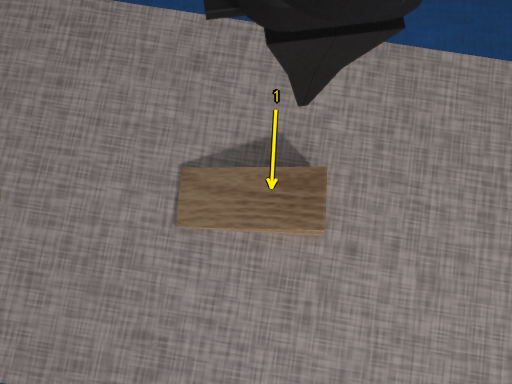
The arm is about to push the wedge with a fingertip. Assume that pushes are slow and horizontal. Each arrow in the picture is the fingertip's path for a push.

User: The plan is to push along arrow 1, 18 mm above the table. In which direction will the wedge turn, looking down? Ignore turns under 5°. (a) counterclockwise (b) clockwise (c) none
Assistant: c
